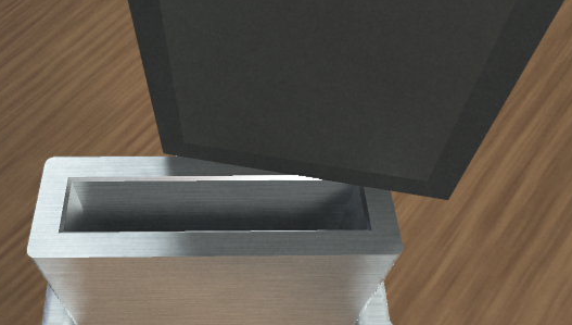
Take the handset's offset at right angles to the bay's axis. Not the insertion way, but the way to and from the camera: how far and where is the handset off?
11.3 mm too far from the camera

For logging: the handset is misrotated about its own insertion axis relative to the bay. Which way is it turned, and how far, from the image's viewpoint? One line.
clockwise 15 degrees

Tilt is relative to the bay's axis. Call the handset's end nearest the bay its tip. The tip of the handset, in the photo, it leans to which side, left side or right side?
right

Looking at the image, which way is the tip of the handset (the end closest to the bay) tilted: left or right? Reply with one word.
right

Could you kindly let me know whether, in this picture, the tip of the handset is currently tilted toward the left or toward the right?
The tip is tilted toward the right.

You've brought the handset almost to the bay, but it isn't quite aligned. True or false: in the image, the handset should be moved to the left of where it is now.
True

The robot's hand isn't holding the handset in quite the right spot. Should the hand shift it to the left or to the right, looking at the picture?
It should shift it to the left.

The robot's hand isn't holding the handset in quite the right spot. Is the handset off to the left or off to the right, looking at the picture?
It's off to the right.
